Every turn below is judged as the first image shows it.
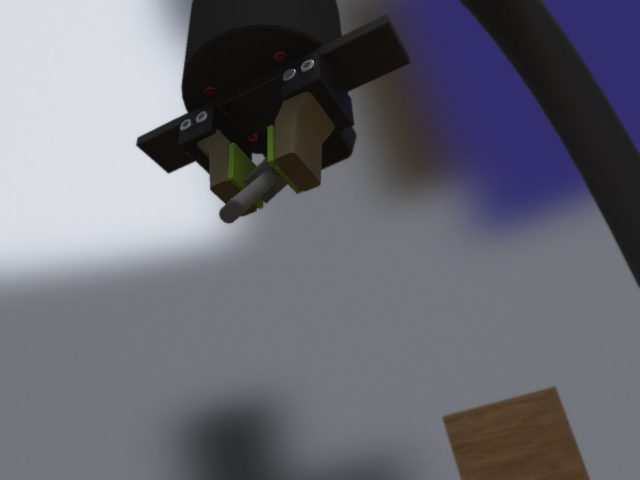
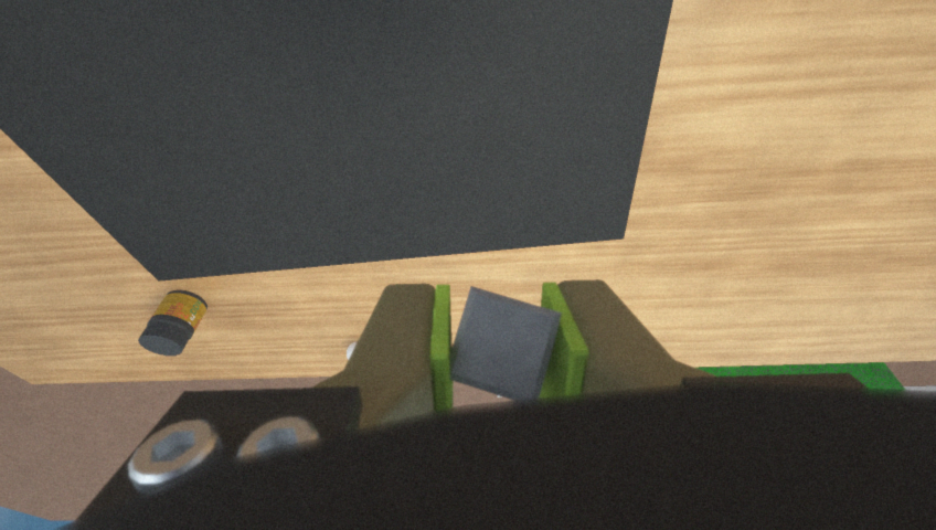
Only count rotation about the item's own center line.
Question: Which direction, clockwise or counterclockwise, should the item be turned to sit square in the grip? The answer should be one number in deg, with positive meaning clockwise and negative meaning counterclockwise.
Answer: 19

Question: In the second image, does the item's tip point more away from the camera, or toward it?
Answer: away
